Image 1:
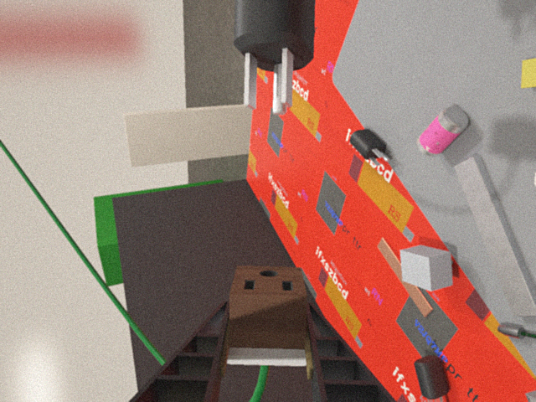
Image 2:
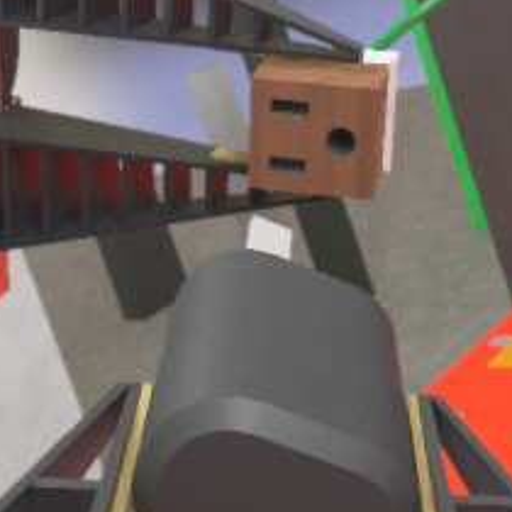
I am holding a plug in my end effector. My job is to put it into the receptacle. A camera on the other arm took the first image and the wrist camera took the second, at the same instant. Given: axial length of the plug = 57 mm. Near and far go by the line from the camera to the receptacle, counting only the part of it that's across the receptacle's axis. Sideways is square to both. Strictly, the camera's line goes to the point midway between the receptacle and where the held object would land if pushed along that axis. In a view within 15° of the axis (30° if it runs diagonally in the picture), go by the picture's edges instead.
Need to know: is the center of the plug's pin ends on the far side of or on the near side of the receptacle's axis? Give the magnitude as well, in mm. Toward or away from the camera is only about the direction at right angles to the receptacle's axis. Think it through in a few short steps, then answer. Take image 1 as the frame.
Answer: Image 1: leading end at (273, 110), receptacle at (268, 279)
Image 2: leading end at (284, 271), receptacle at (312, 139)
Let g be the gap along the axis, d the offset away from image 1's camera, and s the offset to the right in image 1
s ≈ 0.3 mm
In image 1 it looks 55.6 mm out along the axis: 0.93 g + 0.36 d = 55.6
In image 2 it looks 4.9 mm across the axis (right is positive): 0.93 d + 0.36 s = 4.9
Solving: g = 57.8 mm, d = 5.2 mm
Answer: 5.2 mm to the far side

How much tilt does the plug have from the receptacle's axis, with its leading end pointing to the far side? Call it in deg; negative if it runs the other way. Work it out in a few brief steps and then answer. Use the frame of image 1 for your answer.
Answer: Leading end at (273, 110)
30 mm back along its center line: (276, 20)
If it were straight, that would be at (276, 14)
The difference has a component of 4.6 px to the far side
At about 0.91 px/mm, that's 4.6 / 0.91 = 5.1 mm
Its back end leans asin(5.1 / 30) = 10° that way, so its leading end points to the near side
Answer: -10

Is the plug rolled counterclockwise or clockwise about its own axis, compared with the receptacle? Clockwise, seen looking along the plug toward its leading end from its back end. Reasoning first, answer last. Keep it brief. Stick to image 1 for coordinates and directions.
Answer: Across its leading end, its midline runs from (254, 111) to (293, 108)
Matched to the receptacle, that would run from (252, 109) to (294, 110)
So it's rolled about 21° clockwise
Answer: clockwise

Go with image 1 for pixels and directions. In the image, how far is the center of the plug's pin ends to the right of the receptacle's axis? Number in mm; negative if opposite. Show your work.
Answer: Leading end at (273, 110), receptacle at (268, 279)
Gap along the axis ≈ 57.7 mm
Pushed straight in, it lands at (269, 274)
Its miss has a component of 0.9 px right
Scale that way ≈ 2.82 px/mm
Offset = 0.9 / 2.82 = 0.3 mm
Answer: 0.3
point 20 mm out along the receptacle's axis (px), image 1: (270, 223)
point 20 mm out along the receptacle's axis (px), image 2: (295, 176)
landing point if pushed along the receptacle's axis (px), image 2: (336, 143)
